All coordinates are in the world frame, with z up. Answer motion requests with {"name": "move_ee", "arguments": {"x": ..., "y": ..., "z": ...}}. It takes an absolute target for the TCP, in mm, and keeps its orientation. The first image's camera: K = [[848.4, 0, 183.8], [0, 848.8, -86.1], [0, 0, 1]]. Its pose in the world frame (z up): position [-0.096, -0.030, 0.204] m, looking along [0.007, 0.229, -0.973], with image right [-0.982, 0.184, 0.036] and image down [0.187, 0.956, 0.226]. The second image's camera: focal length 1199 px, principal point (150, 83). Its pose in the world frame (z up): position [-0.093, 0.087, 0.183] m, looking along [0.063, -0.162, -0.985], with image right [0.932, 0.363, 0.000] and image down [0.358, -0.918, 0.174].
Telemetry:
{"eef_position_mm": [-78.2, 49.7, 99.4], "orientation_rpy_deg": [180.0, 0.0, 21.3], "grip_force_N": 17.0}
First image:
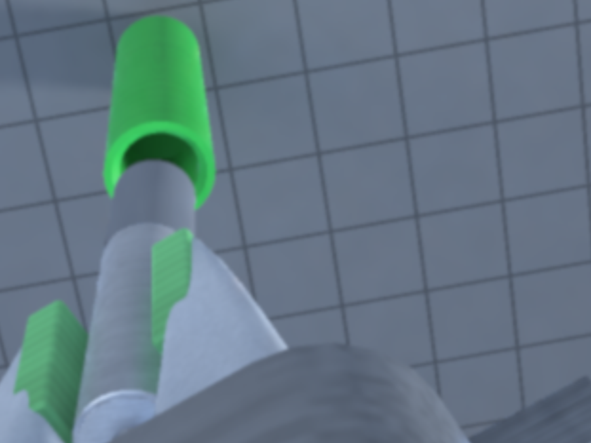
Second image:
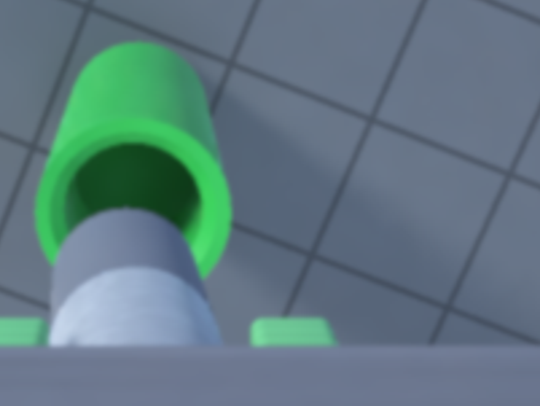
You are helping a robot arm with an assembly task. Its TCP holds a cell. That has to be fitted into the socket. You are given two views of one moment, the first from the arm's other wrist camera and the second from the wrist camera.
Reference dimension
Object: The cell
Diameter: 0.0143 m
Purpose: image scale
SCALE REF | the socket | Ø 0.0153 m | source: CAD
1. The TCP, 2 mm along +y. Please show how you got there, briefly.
Now at [-78.2, 49.7, 99.4]
Move by [0.0, 2.0, 0.0]
x: -78.2 + 0.0 = -78.2
y: 49.7 + 2.0 = 51.7
z: 99.4 + 0.0 = 99.4
Final answer: {"name": "move_ee", "arguments": {"x": -78.2, "y": 51.7, "z": 99.4}}
